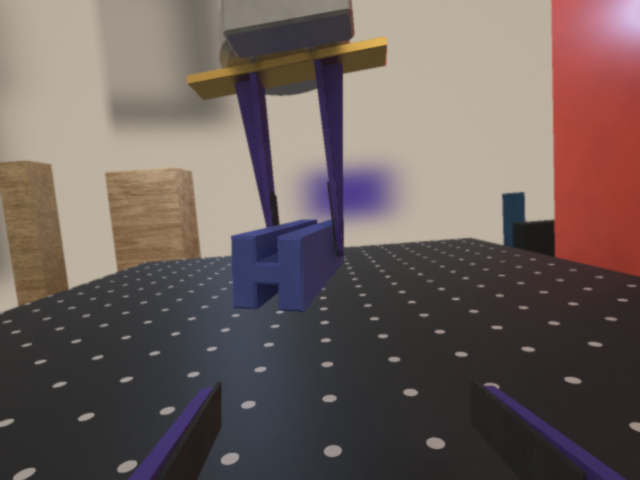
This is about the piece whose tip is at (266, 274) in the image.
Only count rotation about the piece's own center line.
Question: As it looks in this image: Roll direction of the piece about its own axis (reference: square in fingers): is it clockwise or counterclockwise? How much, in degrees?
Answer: 8 degrees clockwise
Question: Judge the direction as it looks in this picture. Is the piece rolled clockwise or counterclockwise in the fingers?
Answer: clockwise
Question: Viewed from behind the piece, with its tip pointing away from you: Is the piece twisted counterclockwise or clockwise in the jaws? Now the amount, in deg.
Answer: 8 degrees counterclockwise
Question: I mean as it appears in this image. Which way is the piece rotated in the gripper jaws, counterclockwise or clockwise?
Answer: clockwise
